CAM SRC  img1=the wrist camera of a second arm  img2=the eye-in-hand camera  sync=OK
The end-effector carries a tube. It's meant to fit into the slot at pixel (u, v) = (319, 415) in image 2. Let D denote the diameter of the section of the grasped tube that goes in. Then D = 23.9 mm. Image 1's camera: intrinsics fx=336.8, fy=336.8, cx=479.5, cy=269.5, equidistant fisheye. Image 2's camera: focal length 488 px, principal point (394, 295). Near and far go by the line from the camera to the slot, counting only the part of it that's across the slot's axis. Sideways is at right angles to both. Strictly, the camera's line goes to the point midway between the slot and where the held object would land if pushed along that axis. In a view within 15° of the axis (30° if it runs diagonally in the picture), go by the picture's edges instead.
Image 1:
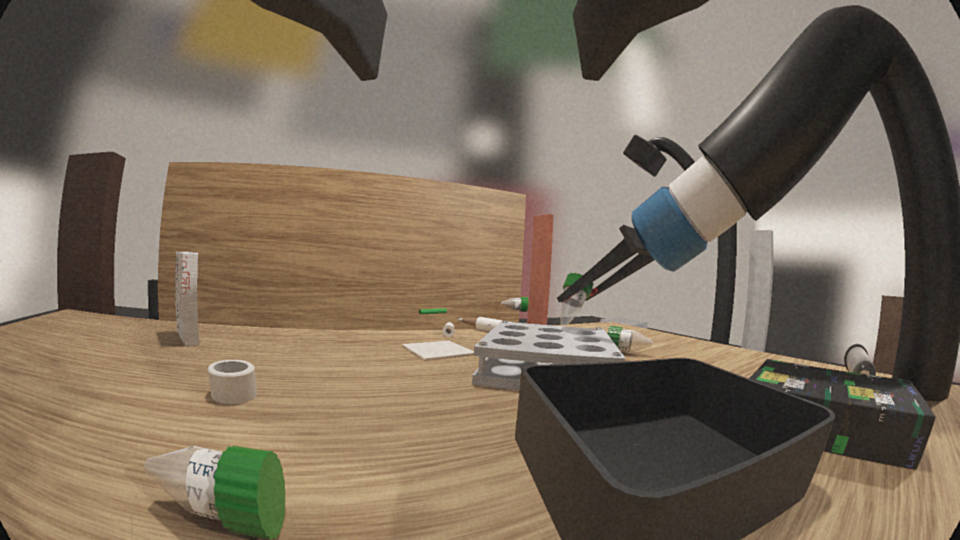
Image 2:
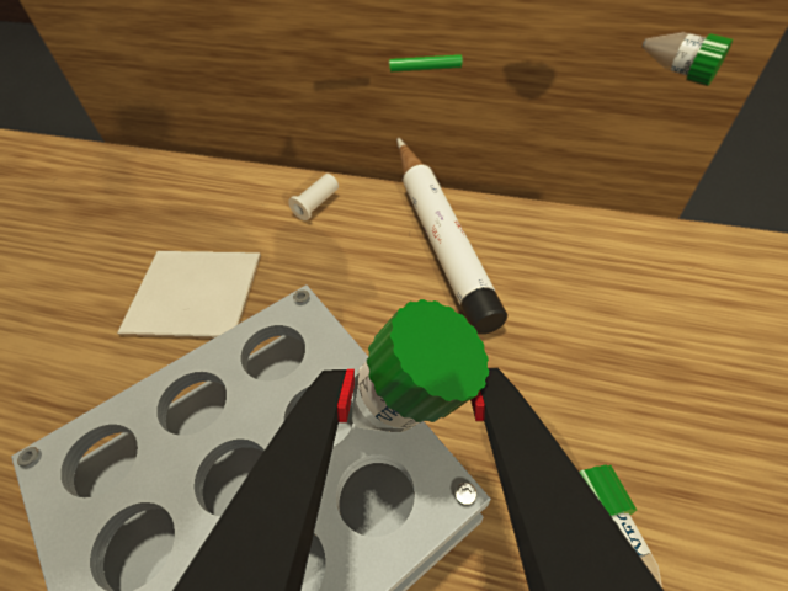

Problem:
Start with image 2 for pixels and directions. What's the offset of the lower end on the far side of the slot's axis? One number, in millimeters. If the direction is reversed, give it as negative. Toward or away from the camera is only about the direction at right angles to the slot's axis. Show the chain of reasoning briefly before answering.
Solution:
Image 2: lower end at (360, 419), slot at (319, 415)
Image 1: lower end at (563, 324), slot at (550, 330)
Let g be the gap along the axis, d the offset away from image 2's camera, and s the offset to the right in image 2
s ≈ 12.8 mm
In image 2 it looks -6.8 mm out along the axis: 0.44 g + 0.89 d - 0.07 s = -6.8
In image 1 it looks 6.5 mm out along the axis: 0.98 g + 0.05 d + 0.17 s = 6.5
Solving: g = 4.9 mm, d = -9.0 mm
=> -9.0
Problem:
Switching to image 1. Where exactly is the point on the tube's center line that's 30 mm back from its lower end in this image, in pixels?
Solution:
(573, 298)
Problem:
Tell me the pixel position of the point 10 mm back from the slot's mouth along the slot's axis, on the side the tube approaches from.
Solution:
(551, 320)
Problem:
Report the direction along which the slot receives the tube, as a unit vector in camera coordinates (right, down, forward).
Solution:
[-0.06, 1.00, 0.02]
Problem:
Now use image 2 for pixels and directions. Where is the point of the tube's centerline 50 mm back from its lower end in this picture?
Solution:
(438, 350)
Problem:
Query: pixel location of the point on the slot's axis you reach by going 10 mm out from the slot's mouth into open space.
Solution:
(314, 403)
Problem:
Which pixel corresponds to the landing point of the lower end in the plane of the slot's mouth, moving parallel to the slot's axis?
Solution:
(362, 425)
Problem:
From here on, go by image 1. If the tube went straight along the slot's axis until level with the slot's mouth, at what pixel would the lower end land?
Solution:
(562, 329)
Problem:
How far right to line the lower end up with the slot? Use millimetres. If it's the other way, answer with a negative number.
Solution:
-12.1
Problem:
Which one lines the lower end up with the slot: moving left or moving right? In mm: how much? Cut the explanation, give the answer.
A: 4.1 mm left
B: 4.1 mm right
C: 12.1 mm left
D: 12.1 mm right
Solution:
C
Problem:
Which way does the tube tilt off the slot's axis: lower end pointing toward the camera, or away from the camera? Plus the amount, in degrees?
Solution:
Toward, 25°
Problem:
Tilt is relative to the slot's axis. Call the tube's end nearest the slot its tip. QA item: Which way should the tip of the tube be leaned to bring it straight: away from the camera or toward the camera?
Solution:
The tip should be leaned 25° away from the camera.
